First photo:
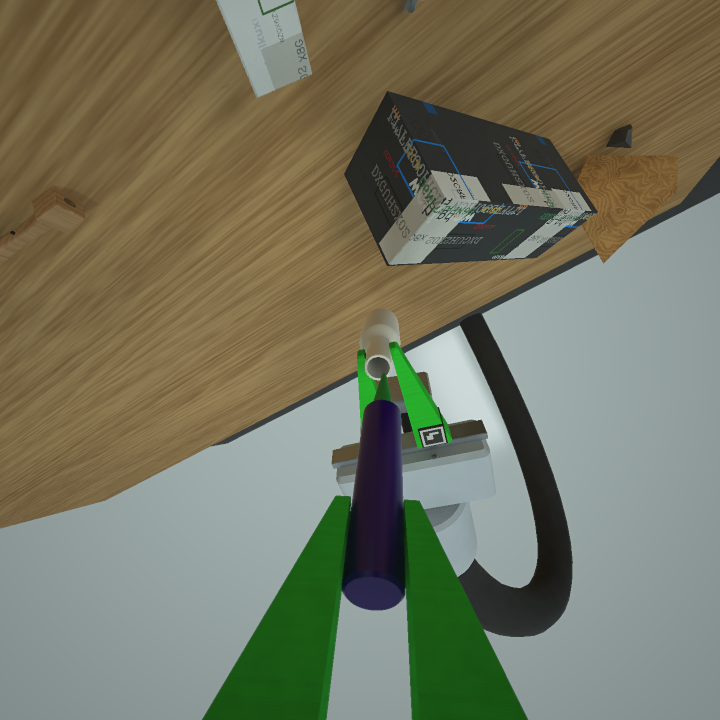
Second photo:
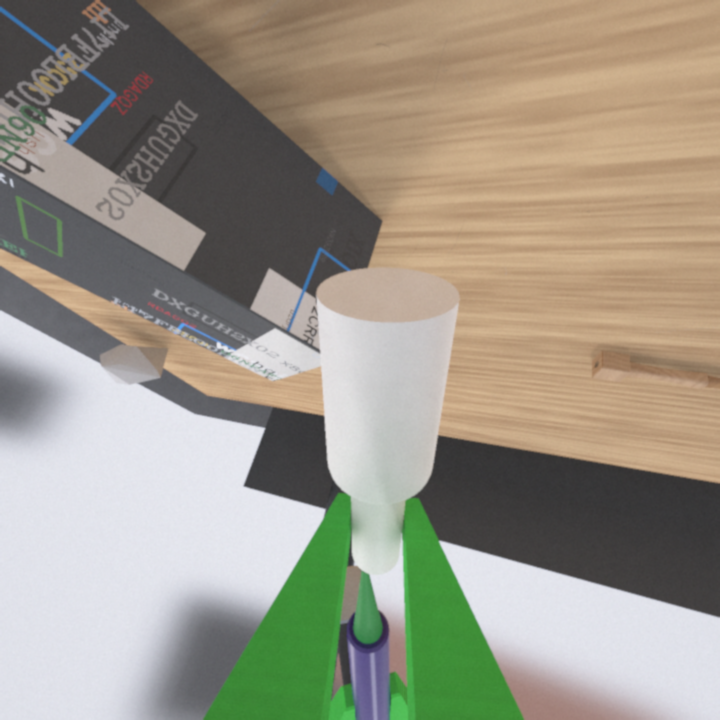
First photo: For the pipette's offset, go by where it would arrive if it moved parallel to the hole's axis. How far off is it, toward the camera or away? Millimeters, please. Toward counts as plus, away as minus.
+1 mm
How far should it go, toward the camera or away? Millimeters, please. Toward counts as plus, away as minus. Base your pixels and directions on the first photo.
-1 mm
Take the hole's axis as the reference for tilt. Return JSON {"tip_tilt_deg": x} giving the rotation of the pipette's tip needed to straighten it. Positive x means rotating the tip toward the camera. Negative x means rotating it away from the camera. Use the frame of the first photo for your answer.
{"tip_tilt_deg": -7}
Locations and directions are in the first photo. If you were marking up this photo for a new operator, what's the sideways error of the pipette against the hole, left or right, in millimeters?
Right, 3 mm
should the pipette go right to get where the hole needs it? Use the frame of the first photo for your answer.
no
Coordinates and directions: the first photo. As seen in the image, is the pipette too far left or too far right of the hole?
Too far right
